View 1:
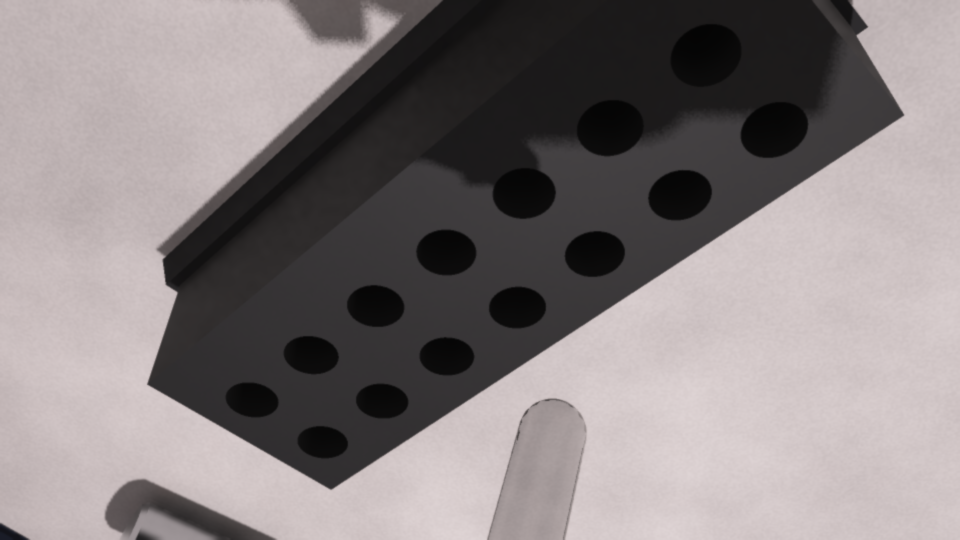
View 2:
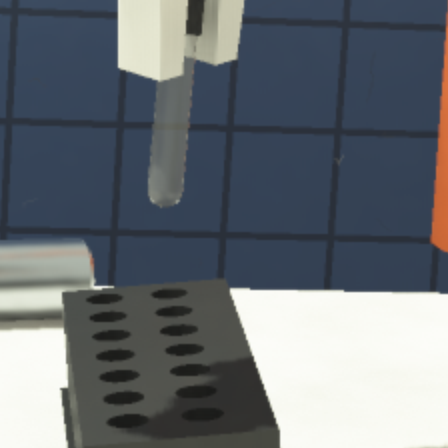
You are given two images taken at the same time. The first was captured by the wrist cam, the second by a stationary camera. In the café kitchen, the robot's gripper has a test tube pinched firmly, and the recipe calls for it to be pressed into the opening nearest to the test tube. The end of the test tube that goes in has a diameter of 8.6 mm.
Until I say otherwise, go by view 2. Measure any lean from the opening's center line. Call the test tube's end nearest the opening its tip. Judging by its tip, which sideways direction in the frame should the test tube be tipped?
Right
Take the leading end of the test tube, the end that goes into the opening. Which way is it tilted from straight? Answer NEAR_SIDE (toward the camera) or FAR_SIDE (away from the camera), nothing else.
NEAR_SIDE
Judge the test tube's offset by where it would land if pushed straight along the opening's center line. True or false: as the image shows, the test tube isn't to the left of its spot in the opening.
False
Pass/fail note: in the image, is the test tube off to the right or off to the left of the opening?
Off to the left
